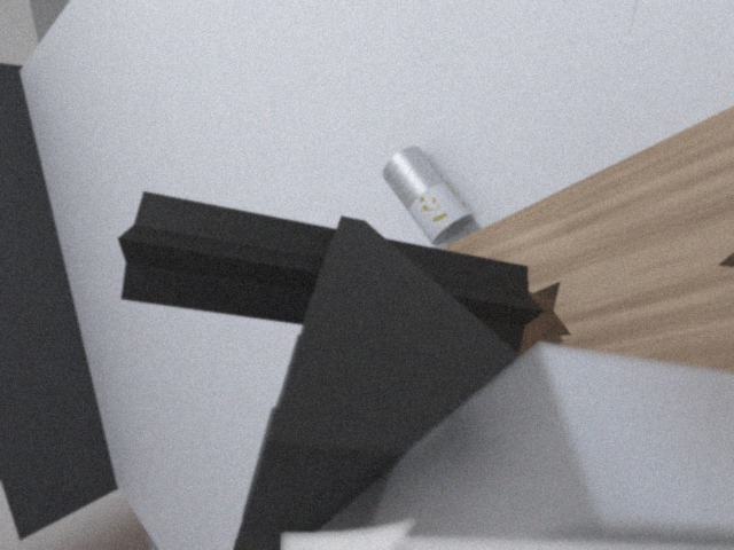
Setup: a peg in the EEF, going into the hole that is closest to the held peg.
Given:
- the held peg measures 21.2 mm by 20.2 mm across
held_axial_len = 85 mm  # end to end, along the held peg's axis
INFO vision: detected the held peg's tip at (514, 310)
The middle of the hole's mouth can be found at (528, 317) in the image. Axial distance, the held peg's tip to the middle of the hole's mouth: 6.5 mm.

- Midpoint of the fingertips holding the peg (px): (338, 260)
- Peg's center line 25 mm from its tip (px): (418, 293)
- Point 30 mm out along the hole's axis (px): (450, 280)
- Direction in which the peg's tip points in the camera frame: [0.96, 0.17, 0.21]
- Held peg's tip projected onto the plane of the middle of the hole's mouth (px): (528, 316)
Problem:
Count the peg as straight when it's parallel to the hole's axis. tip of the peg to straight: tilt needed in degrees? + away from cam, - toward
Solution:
+19°
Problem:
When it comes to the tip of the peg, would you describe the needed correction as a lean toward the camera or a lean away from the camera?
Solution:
Away
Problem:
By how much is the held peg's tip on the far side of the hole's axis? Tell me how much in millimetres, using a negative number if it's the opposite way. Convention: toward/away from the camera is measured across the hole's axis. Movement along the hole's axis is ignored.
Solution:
0.0
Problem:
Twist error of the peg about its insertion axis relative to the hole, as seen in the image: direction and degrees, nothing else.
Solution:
counterclockwise 14°
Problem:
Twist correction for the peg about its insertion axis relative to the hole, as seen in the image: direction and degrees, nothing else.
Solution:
clockwise 14°
